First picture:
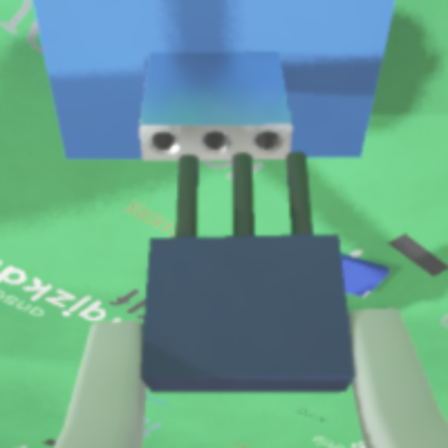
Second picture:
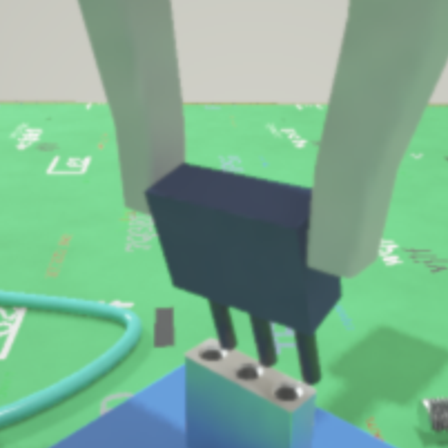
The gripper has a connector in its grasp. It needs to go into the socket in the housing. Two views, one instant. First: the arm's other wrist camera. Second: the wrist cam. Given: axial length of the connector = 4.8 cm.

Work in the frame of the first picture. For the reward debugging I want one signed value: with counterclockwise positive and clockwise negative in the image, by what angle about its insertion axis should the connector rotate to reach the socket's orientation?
-4°
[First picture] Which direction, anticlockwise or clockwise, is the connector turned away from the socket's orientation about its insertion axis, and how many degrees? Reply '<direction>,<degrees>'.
anticlockwise,4
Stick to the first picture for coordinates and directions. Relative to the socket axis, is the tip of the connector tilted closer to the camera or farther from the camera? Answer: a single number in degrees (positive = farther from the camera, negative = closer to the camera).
-16
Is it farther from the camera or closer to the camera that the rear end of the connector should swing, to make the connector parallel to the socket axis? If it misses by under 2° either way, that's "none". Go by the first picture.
Closer
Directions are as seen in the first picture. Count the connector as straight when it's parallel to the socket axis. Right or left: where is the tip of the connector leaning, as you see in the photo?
right
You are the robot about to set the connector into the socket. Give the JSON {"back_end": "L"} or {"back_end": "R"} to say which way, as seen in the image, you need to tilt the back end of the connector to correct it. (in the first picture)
{"back_end": "R"}
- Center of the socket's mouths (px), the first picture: [215, 142]
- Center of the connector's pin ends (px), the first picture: [242, 157]
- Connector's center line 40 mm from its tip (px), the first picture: [246, 341]
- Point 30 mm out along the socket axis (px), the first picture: [218, 245]
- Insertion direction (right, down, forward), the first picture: [-0.01, -0.64, 0.77]
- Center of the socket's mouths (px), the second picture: [247, 371]
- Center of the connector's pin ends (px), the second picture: [268, 360]
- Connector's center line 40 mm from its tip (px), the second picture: [239, 223]
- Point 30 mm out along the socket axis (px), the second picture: [251, 262]
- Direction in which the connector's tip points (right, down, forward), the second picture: [0.16, 0.82, 0.55]
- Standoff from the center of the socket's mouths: 5.7 mm
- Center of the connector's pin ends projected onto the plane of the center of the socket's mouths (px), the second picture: [267, 380]
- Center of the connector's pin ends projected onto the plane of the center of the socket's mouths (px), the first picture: [240, 140]
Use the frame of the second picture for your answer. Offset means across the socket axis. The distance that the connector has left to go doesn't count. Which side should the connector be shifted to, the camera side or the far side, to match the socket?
The far side, 3.1 mm.
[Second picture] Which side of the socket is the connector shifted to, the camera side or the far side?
The camera side, 3.1 mm.
